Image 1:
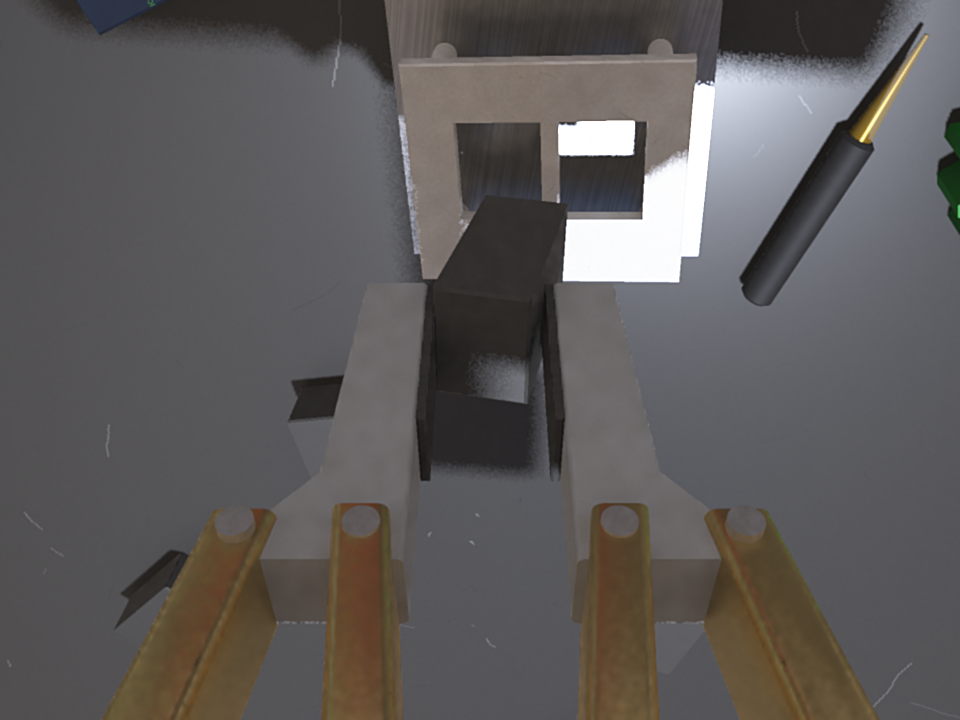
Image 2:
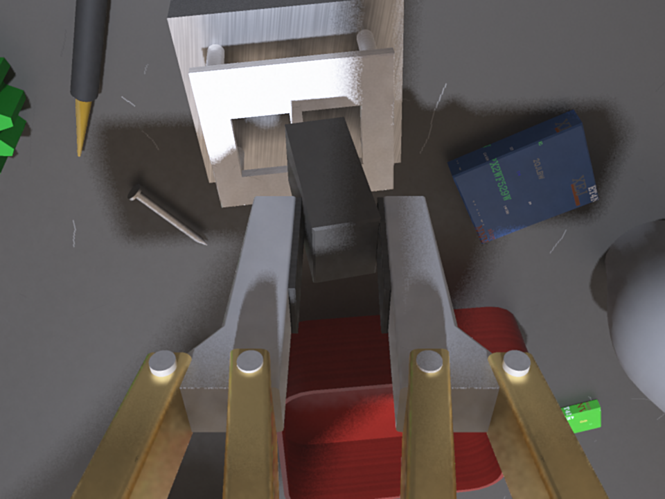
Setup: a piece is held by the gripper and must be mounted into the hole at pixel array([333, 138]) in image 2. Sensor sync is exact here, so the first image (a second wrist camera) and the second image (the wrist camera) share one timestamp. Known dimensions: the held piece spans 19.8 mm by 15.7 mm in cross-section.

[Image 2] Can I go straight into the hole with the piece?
No. Swing the piece's back end 6.3° to the left and 5.1° nearer to the camera, pivoting on its tip. Twist it 3.2° anticlockwise, as seen from its back end. Shift the piece 5.7 mm to the right and 8.5 mm further from the camera. Then guide it straight in.
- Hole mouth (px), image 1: x=499, y=172
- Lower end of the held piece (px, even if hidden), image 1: x=525, y=245
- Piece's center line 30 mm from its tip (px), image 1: x=491, y=323
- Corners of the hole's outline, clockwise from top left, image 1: x=453, y=123, x=540, y=122, x=542, y=219, x=460, y=219
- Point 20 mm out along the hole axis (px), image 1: x=488, y=221
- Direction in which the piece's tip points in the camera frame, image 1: [0.22, -0.52, 0.82]
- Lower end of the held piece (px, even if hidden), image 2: x=314, y=148
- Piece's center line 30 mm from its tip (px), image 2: x=338, y=228
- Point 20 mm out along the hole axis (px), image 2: x=340, y=181
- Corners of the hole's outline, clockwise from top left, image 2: x=301, y=111, x=361, y=105, x=363, y=164, x=308, y=170
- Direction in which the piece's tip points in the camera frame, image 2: [-0.22, -0.74, 0.64]
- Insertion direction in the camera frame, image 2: [-0.10, -0.70, 0.71]
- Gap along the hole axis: 14.9 mm
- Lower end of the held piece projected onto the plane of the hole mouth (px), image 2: x=310, y=117
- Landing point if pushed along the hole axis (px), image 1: x=530, y=209
